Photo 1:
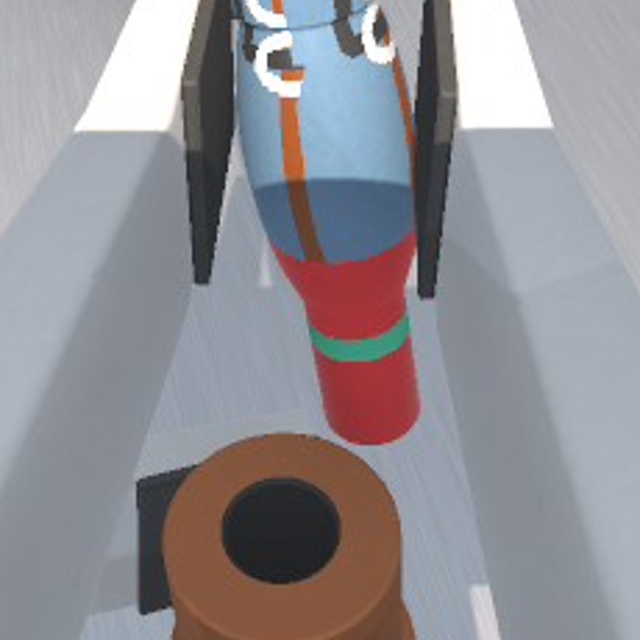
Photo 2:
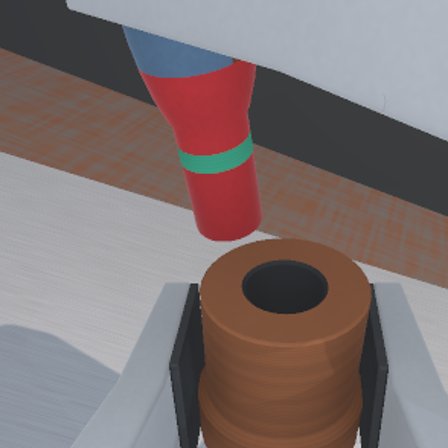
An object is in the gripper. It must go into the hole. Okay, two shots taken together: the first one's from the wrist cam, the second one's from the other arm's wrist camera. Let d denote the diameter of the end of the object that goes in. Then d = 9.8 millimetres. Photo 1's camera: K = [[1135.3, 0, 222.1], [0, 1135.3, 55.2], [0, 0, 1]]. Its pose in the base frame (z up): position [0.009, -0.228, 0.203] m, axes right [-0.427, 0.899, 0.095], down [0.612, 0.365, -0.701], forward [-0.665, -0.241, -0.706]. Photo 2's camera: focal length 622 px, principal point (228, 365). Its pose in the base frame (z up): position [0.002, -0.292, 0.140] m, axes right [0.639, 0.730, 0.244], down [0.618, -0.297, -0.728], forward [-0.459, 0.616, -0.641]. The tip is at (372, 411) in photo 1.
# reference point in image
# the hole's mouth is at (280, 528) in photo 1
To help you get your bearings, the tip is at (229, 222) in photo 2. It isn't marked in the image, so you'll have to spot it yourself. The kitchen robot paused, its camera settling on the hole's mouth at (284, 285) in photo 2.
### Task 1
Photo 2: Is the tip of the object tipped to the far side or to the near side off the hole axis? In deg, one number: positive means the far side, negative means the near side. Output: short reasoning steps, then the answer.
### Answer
Tip at (229, 222)
20 mm back along its center line: (203, 88)
If it were straight, that would be at (225, 83)
The difference has a component of 3.0 px to the near side
At about 3.29 px/mm, that's 3.0 / 3.29 = 0.9 mm
Its rear end leans asin(0.9 / 20) = 3° that way, so its tip points to the far side
=> 3
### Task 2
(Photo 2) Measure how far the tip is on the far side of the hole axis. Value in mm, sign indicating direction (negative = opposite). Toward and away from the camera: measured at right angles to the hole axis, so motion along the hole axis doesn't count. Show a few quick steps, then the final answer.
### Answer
Photo 2: tip at (229, 222), hole at (284, 285)
Photo 1: tip at (372, 411), hole at (280, 528)
Let g be the gap along the axis, d the offset away from photo 2's camera, and s the offset to the right in photo 2
s ≈ -7.7 mm
In photo 2 it looks 9.0 mm out along the axis: 0.78 g + 0.62 d + 0.04 s = 9.0
In photo 1 it looks 10.6 mm across the axis (right is positive): 0.94 d + 0.34 s = 10.6
Solving: g = 0.8 mm, d = 14.1 mm
=> 14.1
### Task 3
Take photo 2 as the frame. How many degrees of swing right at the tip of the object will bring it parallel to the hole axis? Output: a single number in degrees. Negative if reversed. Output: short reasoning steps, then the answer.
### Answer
Tip at (229, 222)
20 mm back along its center line: (203, 88)
If it were straight, that would be at (225, 83)
The difference has a component of 21.4 px left
At about 8.07 px/mm, that's 21.4 / 8.07 = 2.7 mm
Its rear end leans asin(2.7 / 20) = 8° that way, so its tip points right
=> -8
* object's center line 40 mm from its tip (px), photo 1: (317, 70)
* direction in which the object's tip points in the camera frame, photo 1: [0.18, 0.88, 0.44]
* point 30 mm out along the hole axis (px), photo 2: (295, 42)
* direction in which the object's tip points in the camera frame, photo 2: [0.16, 0.66, 0.74]
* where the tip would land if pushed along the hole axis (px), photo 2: (230, 226)
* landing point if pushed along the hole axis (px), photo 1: (372, 416)
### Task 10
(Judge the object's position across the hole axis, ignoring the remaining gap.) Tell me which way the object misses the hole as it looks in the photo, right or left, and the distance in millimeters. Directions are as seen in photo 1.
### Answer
Right, 9.7 millimeters
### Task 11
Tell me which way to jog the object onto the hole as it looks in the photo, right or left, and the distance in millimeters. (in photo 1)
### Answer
Left, 9.7 millimeters
